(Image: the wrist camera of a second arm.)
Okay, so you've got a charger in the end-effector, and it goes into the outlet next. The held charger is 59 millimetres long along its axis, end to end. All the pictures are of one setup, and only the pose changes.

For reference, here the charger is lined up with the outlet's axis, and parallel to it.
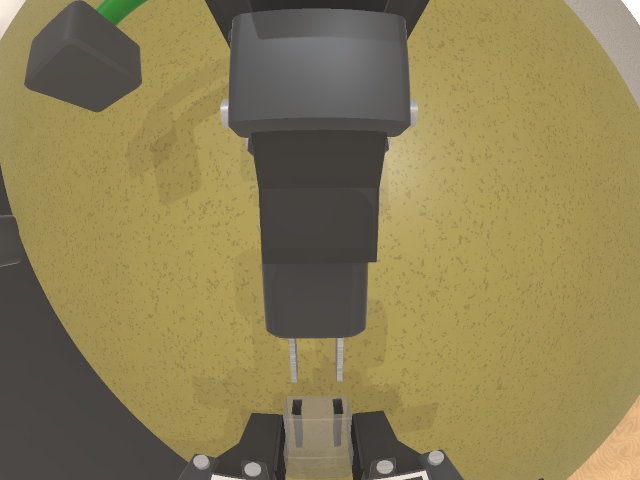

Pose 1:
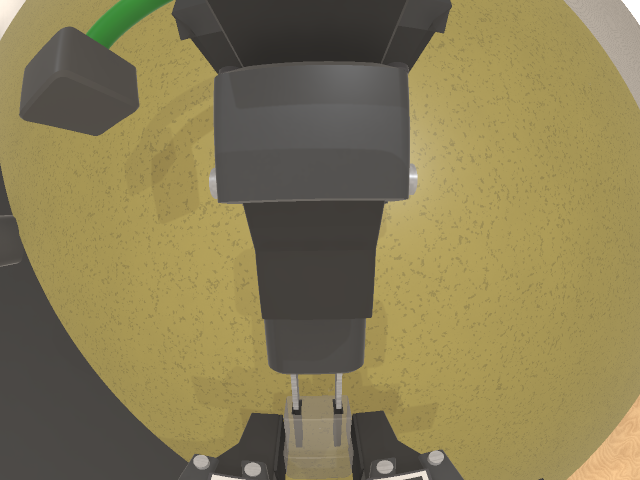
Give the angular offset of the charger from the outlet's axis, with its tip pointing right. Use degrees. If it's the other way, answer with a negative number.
0
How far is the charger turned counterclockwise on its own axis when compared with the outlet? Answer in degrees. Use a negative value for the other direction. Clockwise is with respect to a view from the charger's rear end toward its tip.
0
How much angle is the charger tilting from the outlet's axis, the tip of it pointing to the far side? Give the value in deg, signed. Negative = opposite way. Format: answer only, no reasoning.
0
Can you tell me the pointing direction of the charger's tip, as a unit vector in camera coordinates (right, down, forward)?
[0.02, 1.00, 0.10]

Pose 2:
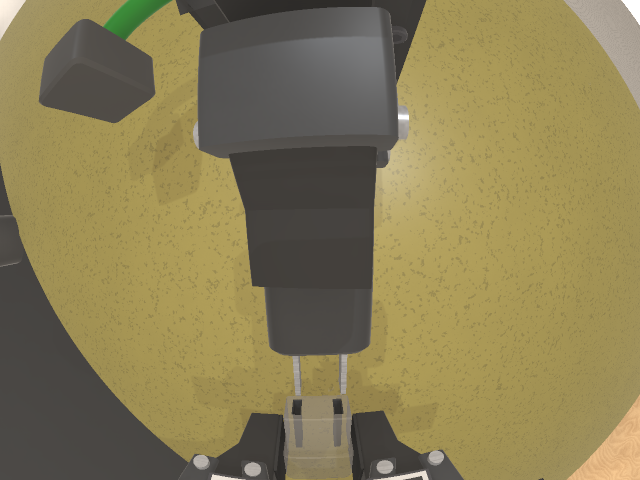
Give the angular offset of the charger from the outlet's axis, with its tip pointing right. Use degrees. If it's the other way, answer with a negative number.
0
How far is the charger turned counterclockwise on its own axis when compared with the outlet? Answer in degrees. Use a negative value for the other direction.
1
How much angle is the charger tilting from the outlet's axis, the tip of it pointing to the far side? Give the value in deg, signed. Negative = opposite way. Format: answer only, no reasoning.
1
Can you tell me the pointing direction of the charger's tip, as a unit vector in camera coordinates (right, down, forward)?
[0.02, 0.99, 0.12]

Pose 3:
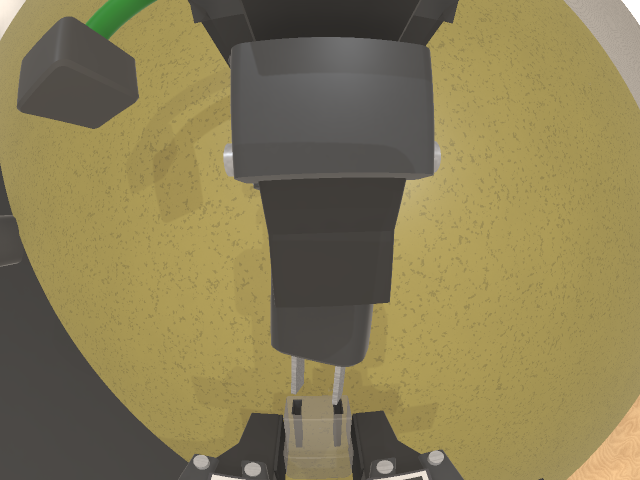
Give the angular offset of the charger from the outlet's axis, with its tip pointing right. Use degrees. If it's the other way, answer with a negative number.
-4
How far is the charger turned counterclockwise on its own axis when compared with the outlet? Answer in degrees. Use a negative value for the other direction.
-21
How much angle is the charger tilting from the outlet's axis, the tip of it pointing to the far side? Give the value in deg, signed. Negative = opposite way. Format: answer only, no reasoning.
0
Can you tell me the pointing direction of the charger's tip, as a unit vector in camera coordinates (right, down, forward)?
[-0.05, 0.99, 0.09]

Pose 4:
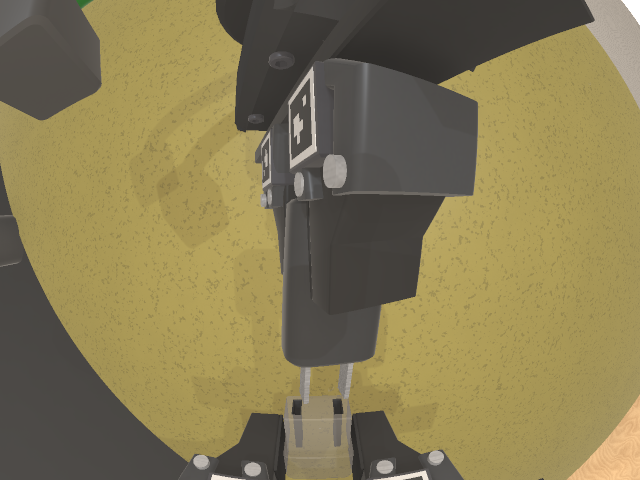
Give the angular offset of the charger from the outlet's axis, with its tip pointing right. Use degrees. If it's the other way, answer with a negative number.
-4
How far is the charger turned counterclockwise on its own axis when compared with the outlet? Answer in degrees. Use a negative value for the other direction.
14
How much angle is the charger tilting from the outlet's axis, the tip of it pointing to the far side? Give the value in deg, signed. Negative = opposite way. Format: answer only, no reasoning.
0
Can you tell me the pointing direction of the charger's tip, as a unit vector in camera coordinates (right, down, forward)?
[-0.06, 0.99, 0.09]

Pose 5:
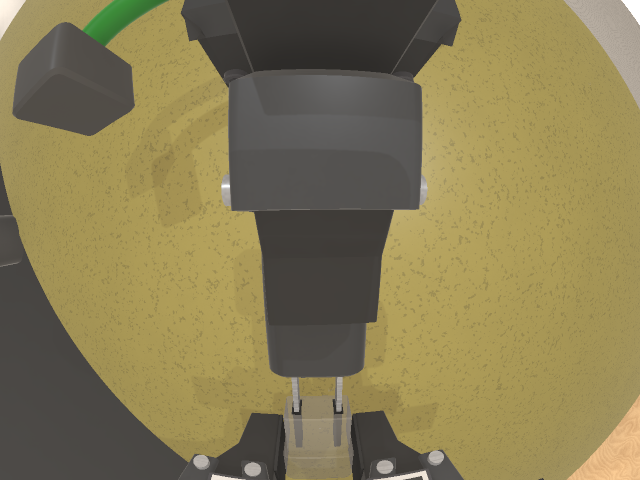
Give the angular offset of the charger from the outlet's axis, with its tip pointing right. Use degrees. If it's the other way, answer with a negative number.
0
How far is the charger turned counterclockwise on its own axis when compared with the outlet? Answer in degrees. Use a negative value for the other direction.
0
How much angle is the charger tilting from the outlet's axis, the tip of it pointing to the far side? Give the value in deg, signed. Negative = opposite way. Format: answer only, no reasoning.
0
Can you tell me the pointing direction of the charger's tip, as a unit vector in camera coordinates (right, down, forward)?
[0.01, 1.00, 0.10]

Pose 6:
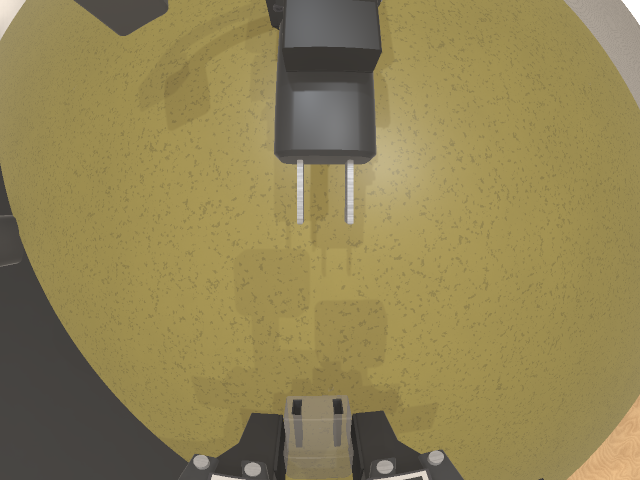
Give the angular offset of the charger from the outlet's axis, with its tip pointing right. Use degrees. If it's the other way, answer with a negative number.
-1
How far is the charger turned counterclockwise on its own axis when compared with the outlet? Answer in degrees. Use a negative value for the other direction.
0
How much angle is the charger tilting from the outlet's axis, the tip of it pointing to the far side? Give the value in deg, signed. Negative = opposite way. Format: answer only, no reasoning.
3
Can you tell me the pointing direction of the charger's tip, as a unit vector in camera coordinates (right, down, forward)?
[0.00, 0.99, 0.14]

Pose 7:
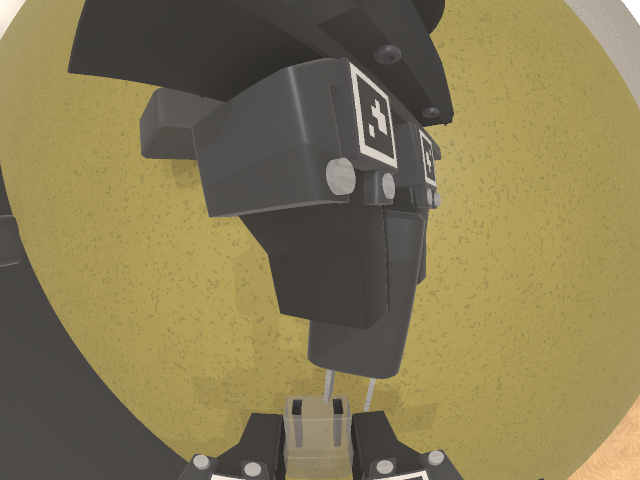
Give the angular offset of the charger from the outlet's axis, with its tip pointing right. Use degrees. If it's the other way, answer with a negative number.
-5
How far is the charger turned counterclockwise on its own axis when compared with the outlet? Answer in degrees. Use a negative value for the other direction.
-19
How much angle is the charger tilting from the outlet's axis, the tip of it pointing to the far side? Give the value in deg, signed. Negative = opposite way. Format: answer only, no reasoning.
2
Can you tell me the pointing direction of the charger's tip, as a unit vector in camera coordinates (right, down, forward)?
[-0.07, 0.99, 0.14]
